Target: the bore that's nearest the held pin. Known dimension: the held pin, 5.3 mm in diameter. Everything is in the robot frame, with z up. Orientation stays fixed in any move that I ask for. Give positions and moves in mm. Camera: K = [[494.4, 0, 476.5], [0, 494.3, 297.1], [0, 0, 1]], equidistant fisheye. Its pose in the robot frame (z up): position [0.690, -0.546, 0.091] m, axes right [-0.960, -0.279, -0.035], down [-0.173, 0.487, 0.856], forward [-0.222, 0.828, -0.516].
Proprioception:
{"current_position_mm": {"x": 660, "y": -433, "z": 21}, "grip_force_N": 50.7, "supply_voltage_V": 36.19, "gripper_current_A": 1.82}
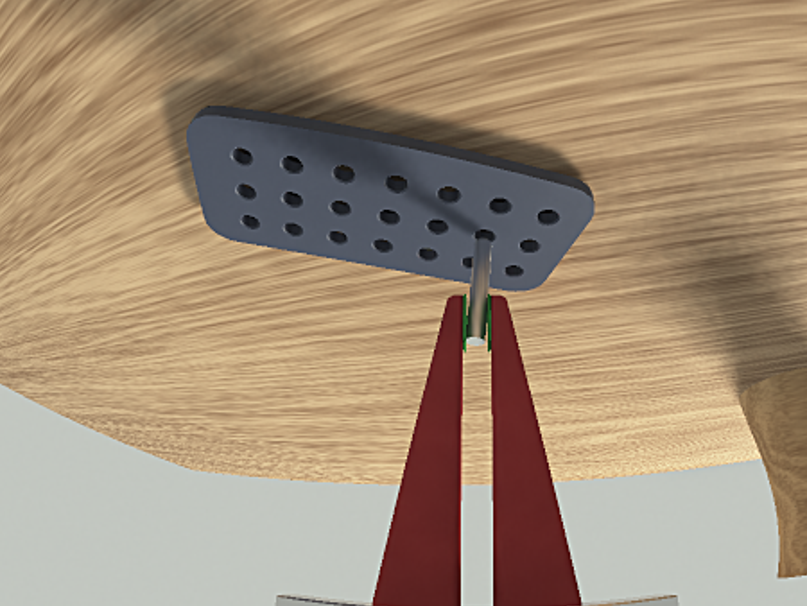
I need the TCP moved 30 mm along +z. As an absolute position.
{"x": 660, "y": -433, "z": 51}

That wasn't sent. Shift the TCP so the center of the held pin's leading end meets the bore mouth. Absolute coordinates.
{"x": 660, "y": -433, "z": 20}
